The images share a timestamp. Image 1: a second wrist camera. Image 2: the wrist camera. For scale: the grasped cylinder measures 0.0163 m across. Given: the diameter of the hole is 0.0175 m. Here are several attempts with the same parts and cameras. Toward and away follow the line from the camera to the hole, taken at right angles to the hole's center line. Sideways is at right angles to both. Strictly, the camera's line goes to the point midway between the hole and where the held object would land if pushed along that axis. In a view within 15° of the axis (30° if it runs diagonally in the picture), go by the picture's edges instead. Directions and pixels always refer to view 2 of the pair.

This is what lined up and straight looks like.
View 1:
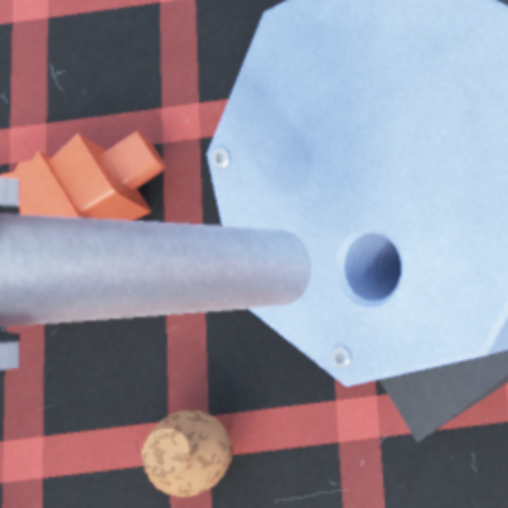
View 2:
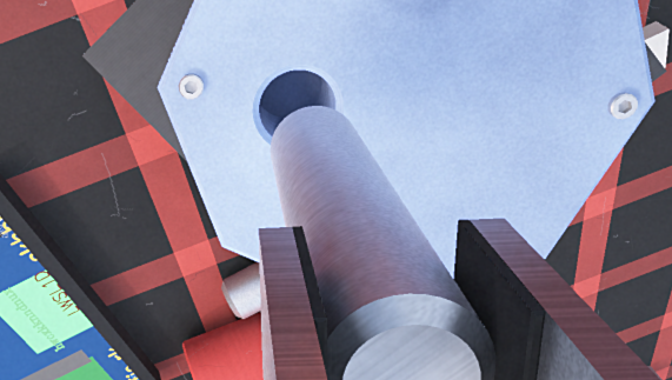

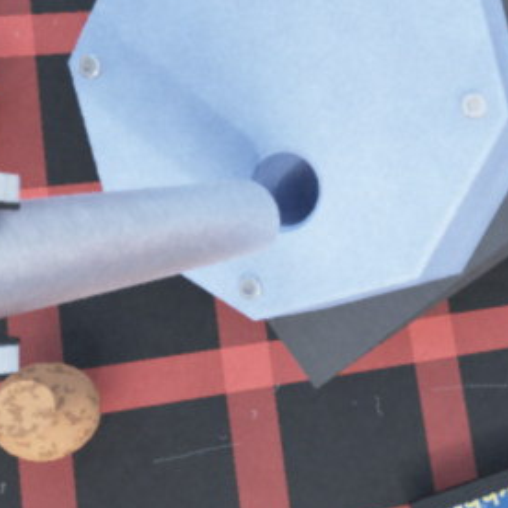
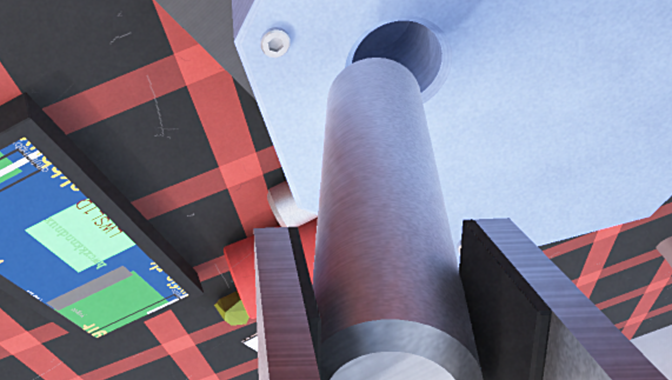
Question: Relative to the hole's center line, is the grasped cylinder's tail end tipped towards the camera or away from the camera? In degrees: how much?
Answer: towards, 9°
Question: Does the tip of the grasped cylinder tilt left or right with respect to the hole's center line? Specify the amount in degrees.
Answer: right, 6°
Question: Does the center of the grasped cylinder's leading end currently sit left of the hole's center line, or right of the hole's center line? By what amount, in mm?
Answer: left, 6.3 mm

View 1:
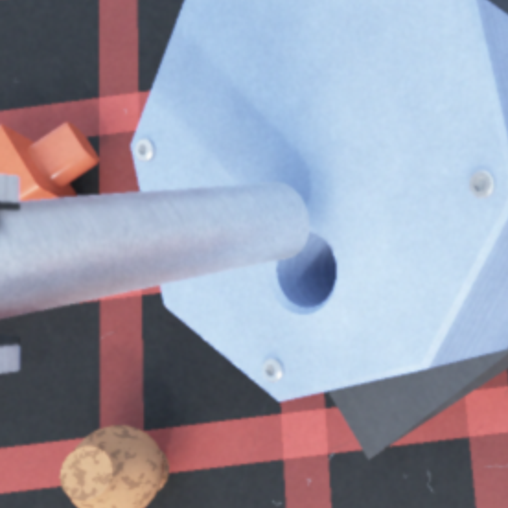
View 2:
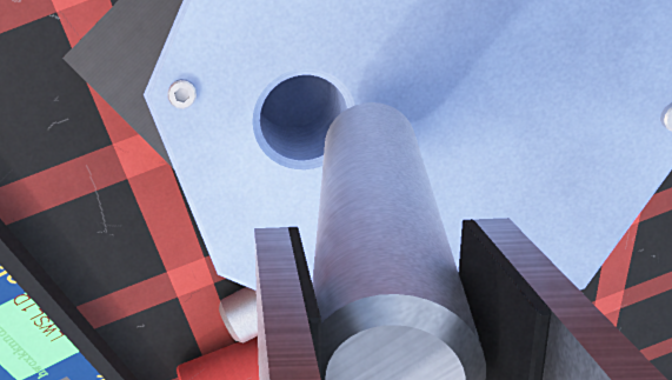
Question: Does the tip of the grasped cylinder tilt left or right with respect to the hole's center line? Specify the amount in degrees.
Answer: right, 8°
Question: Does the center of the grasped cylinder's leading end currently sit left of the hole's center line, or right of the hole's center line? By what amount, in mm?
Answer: right, 8.6 mm

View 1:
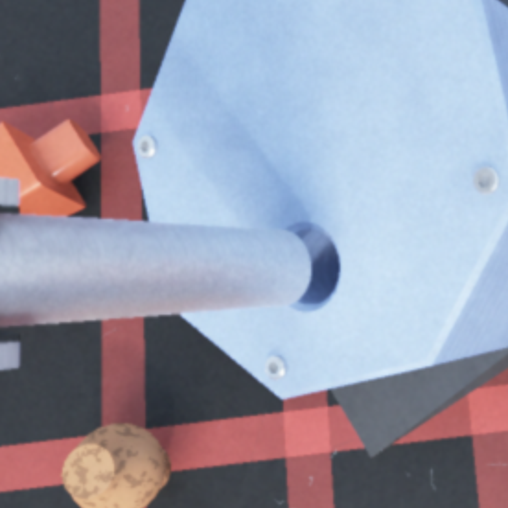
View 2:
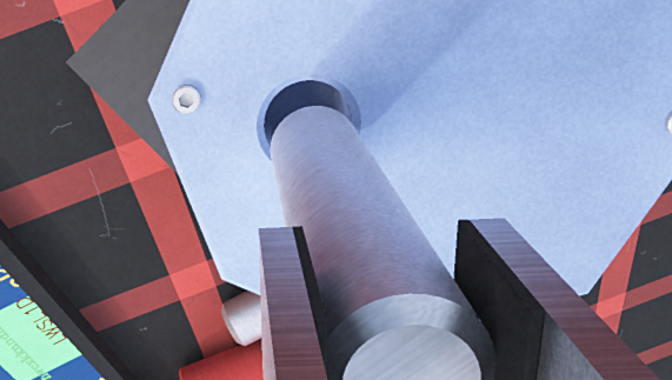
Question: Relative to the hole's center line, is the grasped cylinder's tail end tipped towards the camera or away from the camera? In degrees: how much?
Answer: 0°
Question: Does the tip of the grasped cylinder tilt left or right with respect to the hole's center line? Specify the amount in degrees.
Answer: 0°
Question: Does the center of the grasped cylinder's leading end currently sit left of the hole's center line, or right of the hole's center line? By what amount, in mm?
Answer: left, 0.7 mm

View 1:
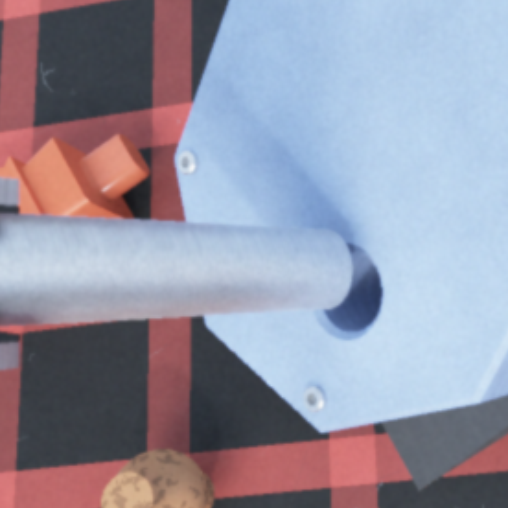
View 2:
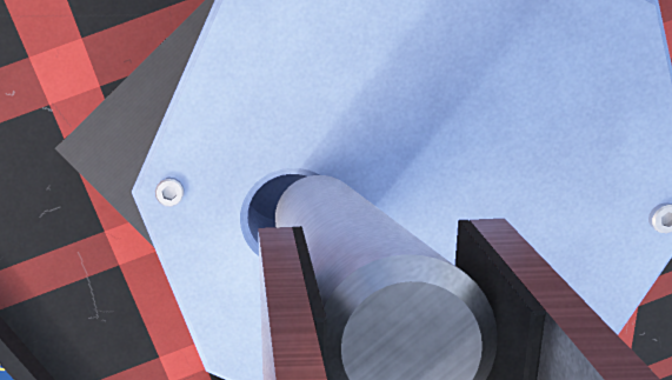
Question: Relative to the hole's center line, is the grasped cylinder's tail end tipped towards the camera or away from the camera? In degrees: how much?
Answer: towards, 8°
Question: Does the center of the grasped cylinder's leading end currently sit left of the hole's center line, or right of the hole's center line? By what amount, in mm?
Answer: right, 4.8 mm

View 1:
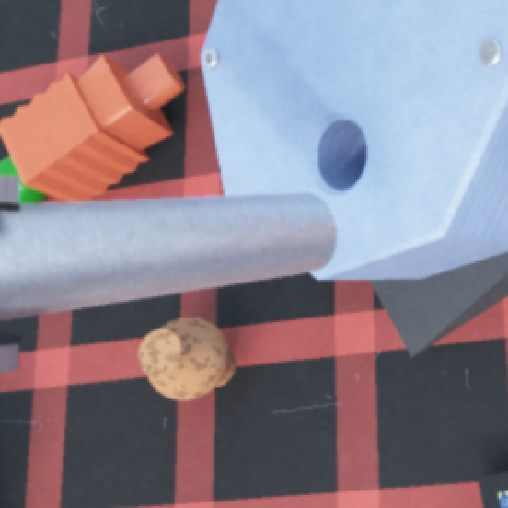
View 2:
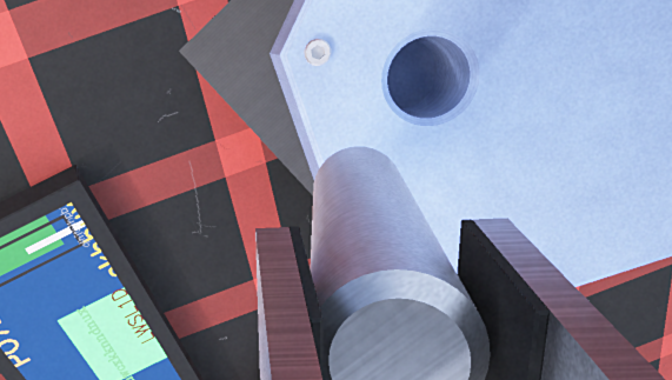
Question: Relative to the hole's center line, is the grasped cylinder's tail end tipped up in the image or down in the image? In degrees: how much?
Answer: down, 1°
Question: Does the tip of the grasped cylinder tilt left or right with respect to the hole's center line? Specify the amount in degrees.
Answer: right, 7°
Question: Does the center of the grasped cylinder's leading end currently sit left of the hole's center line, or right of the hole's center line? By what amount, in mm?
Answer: left, 18.2 mm
